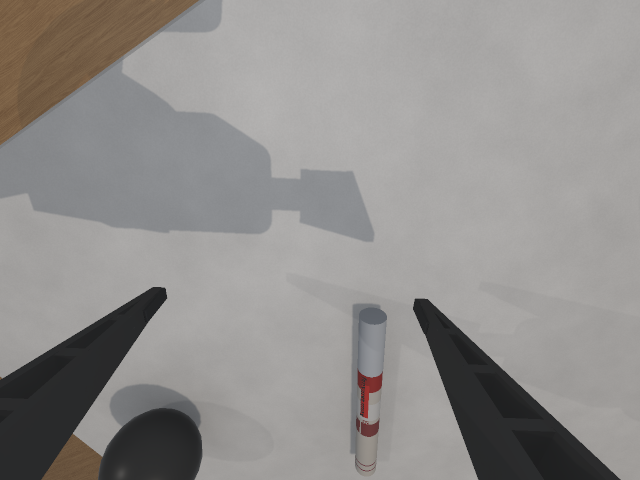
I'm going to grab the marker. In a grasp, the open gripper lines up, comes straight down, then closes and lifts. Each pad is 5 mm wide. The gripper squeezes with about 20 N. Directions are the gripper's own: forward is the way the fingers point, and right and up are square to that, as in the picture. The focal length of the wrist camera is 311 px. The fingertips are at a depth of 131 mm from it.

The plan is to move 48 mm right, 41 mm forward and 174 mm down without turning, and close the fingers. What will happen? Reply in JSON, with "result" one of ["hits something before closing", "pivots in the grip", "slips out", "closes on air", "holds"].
{"result": "holds"}

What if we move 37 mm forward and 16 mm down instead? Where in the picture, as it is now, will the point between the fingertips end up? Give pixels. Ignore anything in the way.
[296, 284]

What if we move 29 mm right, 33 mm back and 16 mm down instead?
[364, 395]
